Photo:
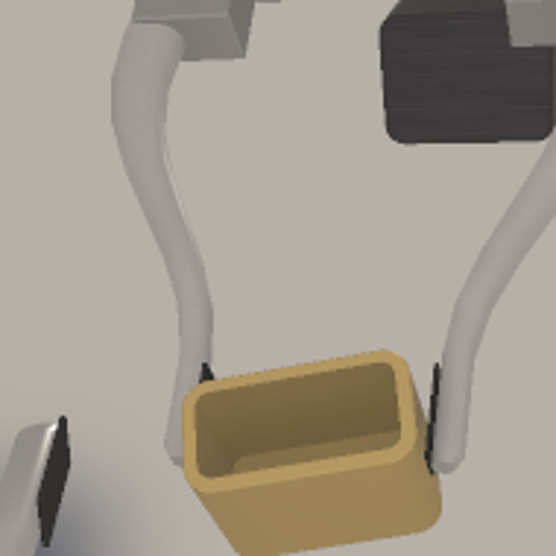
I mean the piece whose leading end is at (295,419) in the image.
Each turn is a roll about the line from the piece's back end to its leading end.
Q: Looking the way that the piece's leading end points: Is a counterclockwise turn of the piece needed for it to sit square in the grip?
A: Yes
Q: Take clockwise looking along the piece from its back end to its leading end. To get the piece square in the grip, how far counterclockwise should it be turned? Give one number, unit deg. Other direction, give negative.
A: 11
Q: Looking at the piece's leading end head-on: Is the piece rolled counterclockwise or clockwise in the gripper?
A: Counterclockwise
